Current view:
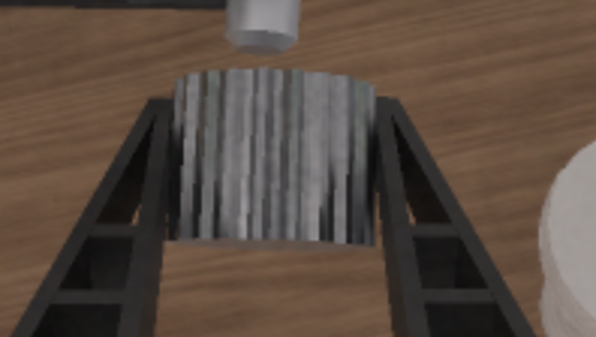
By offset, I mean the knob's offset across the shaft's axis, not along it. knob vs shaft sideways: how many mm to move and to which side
2.2 mm, left

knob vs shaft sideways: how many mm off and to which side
2.2 mm, right

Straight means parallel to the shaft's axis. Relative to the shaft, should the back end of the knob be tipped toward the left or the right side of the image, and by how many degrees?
Toward the left side, 2.7 degrees

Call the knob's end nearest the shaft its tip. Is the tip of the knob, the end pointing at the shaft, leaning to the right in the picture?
No

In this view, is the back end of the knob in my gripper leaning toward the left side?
No
